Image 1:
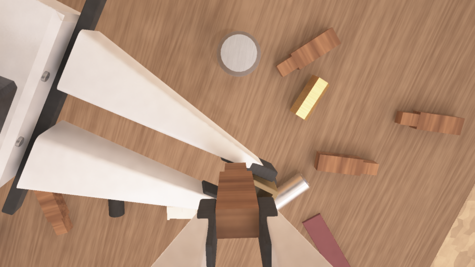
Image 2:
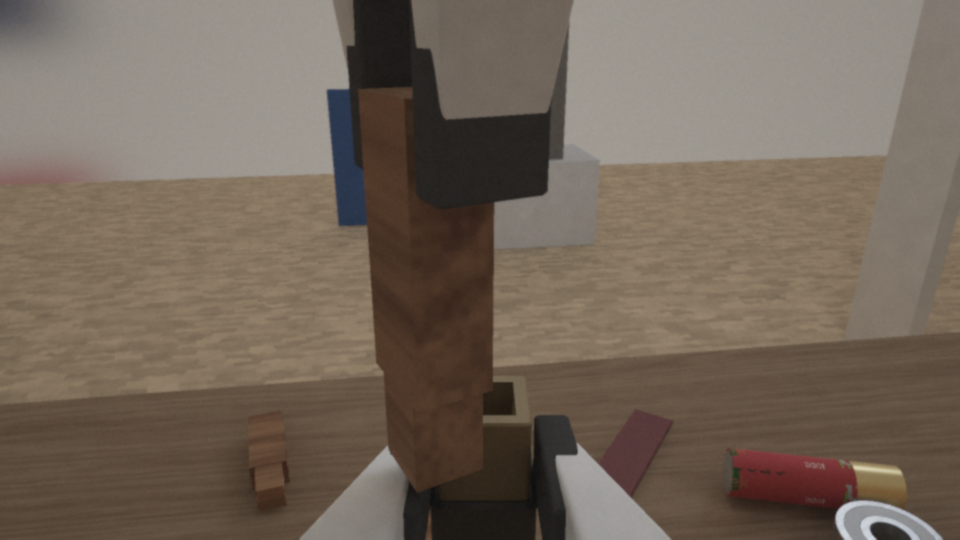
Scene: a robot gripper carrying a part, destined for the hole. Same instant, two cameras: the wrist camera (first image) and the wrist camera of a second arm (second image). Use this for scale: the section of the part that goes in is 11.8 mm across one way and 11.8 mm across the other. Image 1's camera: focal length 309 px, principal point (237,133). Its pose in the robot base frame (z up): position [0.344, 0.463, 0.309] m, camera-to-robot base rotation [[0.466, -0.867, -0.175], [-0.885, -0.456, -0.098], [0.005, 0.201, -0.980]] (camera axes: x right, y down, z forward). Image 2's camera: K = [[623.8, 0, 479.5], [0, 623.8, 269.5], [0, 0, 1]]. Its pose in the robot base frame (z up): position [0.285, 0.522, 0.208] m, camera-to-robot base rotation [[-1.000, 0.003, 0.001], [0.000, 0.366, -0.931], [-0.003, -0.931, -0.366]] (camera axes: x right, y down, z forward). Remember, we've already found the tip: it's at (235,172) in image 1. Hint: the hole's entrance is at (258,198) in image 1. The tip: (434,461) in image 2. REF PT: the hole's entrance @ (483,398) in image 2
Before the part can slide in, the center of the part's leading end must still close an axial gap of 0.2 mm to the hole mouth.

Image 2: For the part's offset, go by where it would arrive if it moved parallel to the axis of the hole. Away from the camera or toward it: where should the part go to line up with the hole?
Away from it

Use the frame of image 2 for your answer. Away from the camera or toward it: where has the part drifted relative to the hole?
Toward it

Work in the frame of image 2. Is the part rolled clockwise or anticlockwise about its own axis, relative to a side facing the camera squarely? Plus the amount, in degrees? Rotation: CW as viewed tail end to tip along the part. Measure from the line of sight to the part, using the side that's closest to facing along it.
24° anticlockwise

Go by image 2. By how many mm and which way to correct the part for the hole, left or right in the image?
9.0 mm right

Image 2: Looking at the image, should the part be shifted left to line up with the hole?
No

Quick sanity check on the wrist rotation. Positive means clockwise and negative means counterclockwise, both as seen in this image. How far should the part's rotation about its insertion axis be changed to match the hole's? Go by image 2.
29°

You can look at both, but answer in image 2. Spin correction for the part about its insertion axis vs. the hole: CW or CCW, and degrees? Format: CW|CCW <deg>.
CW 29
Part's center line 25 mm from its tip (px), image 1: (236,189)
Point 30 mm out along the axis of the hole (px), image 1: (264,224)
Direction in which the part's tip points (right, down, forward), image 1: [-0.02, -0.21, 0.98]
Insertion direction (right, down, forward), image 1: [-0.02, -0.21, 0.98]
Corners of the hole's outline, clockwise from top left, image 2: (453,381), (513,381), (516,415), (451,415)
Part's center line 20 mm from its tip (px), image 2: (431,354)
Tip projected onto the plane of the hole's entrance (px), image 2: (434,462)
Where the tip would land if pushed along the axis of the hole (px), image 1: (235,172)

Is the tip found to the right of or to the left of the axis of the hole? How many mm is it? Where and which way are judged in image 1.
11.4 mm left

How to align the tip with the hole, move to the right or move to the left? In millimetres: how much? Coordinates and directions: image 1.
11.4 mm right

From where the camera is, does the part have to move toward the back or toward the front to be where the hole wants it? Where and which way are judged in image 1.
back

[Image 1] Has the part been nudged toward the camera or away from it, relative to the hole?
Toward it
